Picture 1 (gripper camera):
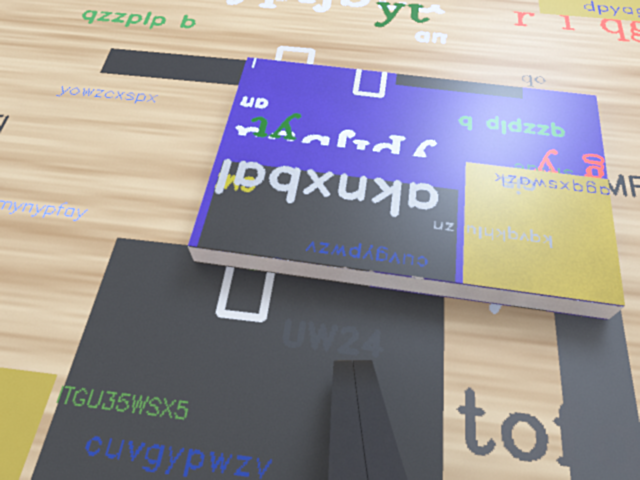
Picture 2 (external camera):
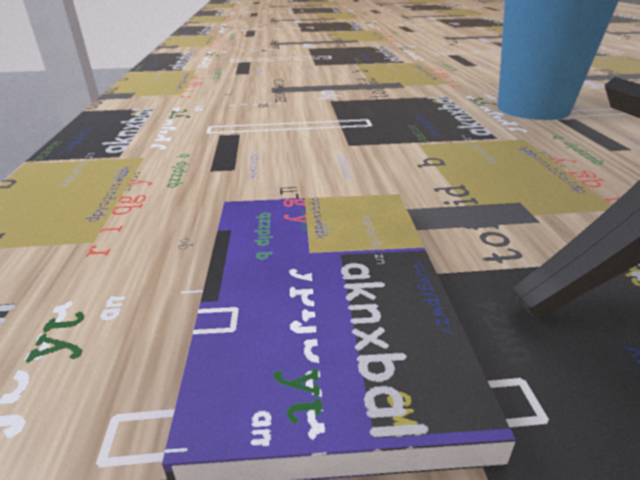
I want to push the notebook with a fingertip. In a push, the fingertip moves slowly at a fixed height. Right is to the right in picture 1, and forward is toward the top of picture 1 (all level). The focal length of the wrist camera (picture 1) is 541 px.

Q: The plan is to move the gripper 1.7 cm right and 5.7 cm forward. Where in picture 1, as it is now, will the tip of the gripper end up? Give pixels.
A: [396, 200]

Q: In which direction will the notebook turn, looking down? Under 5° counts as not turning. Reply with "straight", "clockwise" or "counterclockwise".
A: straight
